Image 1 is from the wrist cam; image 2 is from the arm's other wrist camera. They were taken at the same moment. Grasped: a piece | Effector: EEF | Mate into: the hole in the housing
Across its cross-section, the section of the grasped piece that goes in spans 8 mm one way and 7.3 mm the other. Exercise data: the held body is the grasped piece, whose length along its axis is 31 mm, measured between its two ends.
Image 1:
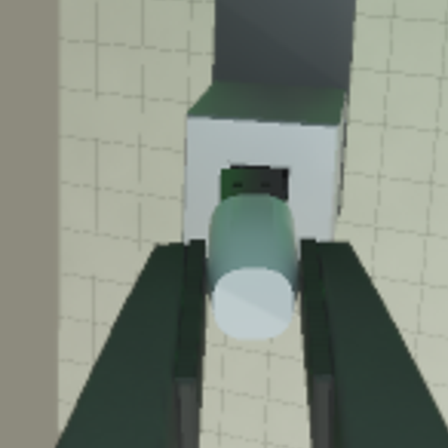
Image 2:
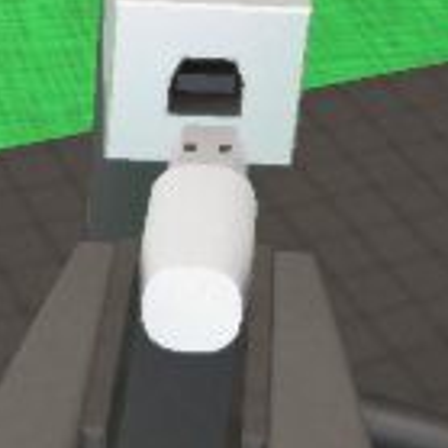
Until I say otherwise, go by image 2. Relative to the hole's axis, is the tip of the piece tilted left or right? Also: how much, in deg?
Right, 5 degrees
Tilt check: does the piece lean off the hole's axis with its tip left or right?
Right
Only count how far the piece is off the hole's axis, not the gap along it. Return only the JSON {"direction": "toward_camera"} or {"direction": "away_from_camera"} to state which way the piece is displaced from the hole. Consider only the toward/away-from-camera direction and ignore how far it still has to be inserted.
{"direction": "away_from_camera"}
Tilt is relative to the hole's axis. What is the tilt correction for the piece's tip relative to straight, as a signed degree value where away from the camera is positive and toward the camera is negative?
-9°
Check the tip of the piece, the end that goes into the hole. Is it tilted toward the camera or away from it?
Away from it
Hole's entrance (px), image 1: (258, 192)
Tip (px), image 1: (251, 194)
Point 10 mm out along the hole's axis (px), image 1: (250, 210)
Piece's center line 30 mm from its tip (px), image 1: (253, 300)
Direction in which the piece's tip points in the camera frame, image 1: [0.00, -0.42, 0.91]
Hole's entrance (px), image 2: (206, 87)
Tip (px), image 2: (209, 155)
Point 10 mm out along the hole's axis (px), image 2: (211, 138)
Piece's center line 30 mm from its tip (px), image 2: (192, 304)
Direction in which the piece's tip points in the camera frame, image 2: [0.04, -0.36, 0.93]
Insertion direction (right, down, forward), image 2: [-0.06, -0.50, 0.86]
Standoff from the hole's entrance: 9.9 mm
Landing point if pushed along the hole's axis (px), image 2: (204, 104)
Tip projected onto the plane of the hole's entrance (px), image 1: (259, 177)
